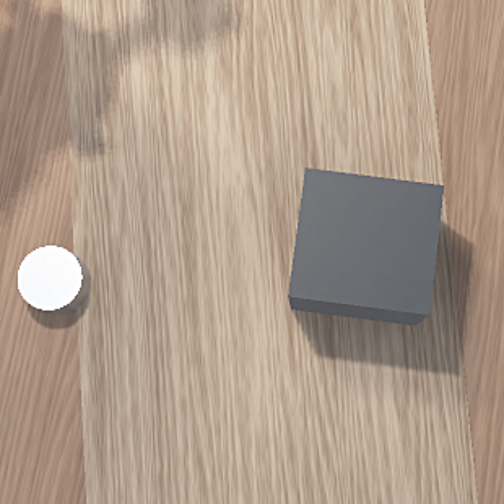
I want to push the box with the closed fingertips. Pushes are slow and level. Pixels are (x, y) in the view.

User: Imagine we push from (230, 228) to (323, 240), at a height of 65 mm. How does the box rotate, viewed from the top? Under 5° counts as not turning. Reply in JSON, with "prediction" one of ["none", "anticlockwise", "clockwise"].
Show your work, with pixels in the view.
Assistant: In the view, it goes mostly right.
The center of mass is at (363, 250). Projected to the push's height, it's at (365, 243).
The push's line passes through the center of mass.
Pushing right, through the center of mass, slides it with almost no turn.
Answer: {"prediction": "none"}
